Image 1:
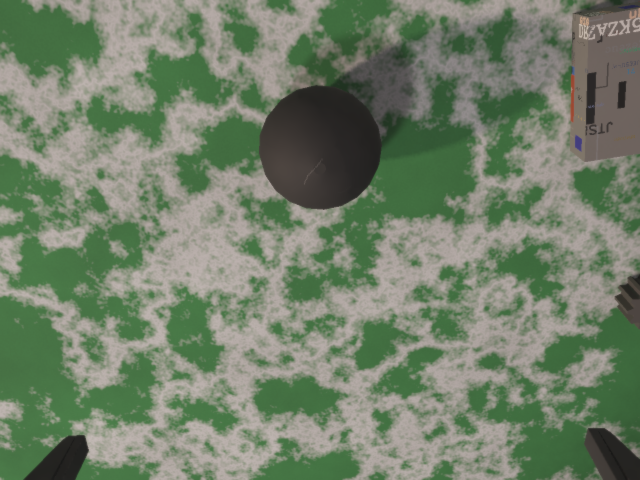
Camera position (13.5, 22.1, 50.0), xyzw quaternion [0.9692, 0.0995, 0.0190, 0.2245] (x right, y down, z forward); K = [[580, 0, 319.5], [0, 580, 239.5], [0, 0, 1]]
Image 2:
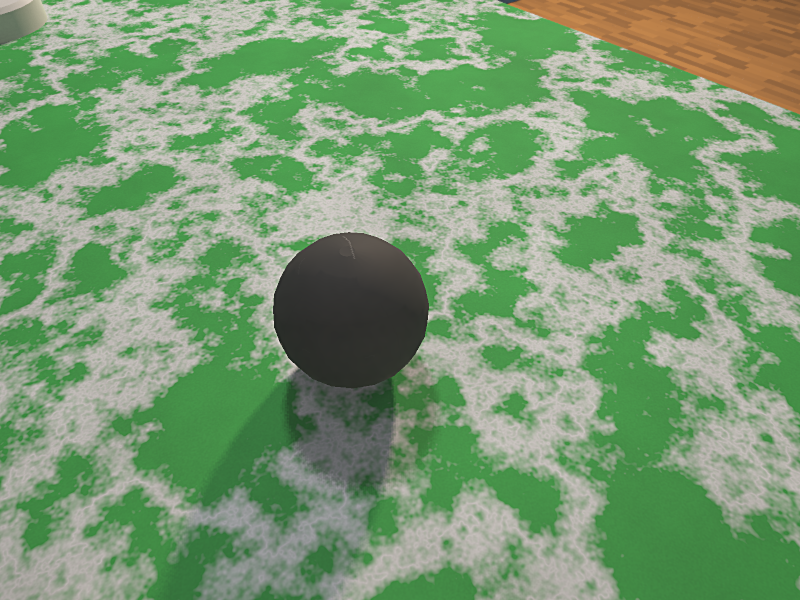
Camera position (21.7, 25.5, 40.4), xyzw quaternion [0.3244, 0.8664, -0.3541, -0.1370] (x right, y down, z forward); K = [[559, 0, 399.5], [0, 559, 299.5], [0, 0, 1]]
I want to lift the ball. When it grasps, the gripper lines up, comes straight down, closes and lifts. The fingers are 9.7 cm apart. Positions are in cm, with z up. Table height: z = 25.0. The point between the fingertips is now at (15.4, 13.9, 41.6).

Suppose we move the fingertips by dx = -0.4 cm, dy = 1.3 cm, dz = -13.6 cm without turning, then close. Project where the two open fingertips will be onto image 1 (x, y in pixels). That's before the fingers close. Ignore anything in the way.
(204, 159) and (449, 153)

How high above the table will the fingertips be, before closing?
3.0 cm

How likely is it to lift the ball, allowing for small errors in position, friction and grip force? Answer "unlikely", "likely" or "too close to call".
likely

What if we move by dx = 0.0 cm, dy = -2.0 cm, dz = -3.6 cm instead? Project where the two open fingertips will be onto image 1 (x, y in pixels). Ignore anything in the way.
(134, 396) and (499, 391)

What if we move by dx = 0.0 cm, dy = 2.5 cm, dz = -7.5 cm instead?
(184, 188) and (514, 181)
